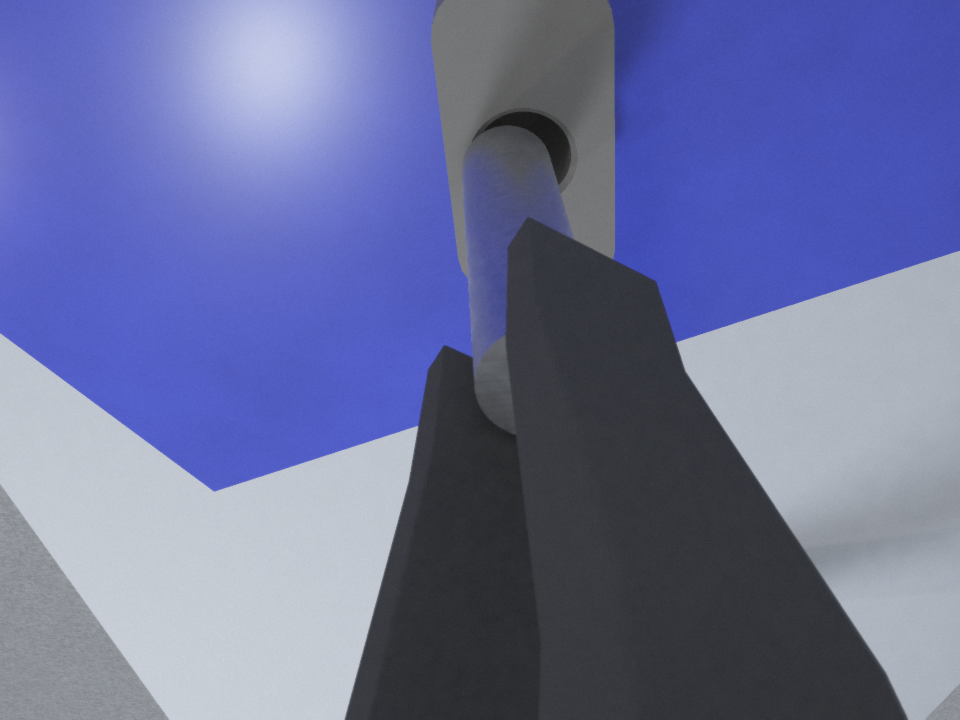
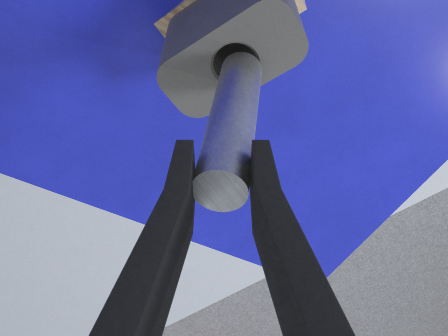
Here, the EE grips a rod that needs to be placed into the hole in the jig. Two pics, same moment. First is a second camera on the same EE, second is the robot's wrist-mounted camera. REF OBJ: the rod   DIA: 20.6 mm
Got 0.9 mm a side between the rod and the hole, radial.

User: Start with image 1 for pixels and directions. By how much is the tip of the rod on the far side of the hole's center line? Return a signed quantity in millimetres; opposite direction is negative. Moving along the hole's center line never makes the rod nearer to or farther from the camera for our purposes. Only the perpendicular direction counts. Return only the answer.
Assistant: +1.6

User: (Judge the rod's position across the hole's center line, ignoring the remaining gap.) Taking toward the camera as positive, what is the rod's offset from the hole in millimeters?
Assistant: -1.6 mm

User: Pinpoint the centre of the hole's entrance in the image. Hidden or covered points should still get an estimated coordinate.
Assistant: [522, 160]

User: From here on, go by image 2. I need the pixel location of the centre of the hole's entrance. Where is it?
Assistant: [235, 64]

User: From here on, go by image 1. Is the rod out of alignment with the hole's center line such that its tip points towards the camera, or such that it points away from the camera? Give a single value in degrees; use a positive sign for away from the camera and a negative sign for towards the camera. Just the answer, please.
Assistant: +6

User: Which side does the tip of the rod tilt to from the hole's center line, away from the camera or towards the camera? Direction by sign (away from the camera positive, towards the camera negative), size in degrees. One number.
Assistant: +6

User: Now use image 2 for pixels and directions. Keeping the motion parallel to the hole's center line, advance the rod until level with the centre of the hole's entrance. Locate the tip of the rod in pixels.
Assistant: [241, 69]

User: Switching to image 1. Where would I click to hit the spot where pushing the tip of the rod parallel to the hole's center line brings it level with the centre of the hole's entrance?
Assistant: [506, 166]

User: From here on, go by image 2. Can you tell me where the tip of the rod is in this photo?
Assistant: [241, 70]

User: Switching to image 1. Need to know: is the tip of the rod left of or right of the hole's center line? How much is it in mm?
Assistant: 3.8 mm left

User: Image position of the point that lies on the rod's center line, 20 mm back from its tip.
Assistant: [512, 203]

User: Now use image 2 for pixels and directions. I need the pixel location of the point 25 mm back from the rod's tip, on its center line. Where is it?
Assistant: [236, 96]

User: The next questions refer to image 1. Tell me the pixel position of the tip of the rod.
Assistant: [506, 169]

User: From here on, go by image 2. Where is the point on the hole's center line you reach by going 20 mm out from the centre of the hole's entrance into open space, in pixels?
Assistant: [236, 85]

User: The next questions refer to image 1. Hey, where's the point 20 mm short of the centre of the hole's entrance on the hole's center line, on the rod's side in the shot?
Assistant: [524, 202]

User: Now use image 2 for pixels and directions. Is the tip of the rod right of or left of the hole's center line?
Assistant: Right

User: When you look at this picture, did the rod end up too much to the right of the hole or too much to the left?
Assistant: right

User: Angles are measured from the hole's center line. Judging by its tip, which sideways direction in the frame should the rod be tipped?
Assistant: Left

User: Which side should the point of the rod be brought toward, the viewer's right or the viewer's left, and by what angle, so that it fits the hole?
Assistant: The viewer's left, 7°
